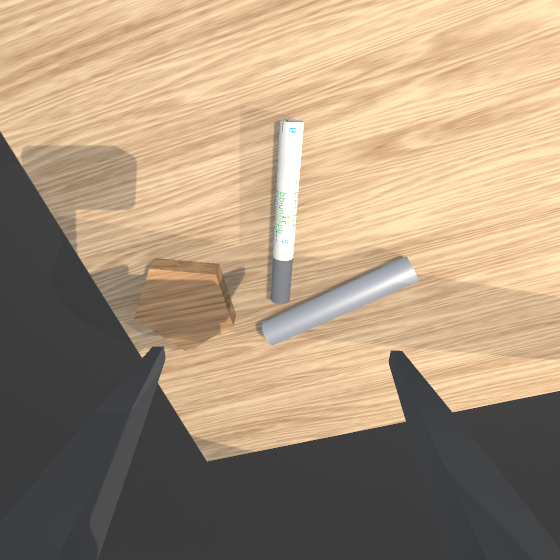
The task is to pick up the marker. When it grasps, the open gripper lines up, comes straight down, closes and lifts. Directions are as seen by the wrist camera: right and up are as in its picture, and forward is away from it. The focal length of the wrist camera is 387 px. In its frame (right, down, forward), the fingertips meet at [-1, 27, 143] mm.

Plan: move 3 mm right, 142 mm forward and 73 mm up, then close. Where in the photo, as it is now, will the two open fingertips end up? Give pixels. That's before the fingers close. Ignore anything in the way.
[226, 217] and [339, 219]

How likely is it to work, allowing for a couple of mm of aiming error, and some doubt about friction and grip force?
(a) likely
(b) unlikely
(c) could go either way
c
